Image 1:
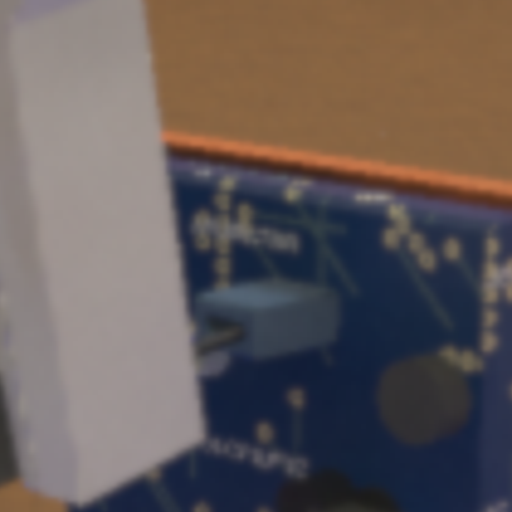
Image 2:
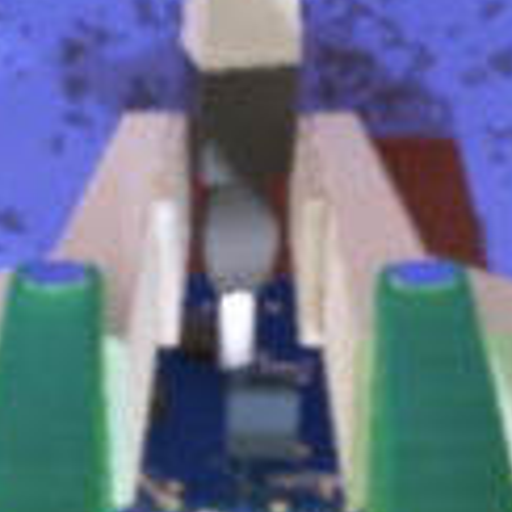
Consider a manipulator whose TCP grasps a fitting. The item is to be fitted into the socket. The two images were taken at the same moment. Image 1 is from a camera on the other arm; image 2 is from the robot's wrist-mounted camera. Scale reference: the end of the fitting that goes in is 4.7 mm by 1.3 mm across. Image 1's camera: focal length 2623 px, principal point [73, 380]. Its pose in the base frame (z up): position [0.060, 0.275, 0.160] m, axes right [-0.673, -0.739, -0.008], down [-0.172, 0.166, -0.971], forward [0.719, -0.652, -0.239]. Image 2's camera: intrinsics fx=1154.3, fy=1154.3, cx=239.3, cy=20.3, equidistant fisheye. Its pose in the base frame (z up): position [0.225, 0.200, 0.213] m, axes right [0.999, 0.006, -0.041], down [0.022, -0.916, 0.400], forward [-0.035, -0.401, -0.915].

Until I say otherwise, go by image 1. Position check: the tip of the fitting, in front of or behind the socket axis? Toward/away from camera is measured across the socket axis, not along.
in front
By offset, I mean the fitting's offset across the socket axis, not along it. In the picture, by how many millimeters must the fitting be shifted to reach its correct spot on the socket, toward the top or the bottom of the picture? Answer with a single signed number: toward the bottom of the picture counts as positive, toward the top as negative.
-0.9 mm
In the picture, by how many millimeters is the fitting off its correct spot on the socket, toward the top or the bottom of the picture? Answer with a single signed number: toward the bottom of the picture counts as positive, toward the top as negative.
+0.9 mm
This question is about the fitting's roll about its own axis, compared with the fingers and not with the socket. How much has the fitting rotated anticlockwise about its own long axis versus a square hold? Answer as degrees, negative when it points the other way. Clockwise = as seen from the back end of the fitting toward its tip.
16
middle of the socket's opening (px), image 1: [223, 327]
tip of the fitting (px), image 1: [230, 336]
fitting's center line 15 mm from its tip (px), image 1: [108, 382]
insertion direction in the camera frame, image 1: [0.74, -0.17, 0.65]
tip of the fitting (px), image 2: [235, 363]
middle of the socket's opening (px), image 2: [264, 380]
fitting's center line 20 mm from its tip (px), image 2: [237, 215]
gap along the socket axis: 2.8 mm
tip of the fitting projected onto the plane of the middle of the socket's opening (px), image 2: [235, 380]
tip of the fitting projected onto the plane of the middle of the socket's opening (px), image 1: [251, 331]
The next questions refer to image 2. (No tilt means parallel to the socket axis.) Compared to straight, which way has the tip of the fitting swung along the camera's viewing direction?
Toward the camera
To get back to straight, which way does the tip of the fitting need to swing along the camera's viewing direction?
Away from the camera
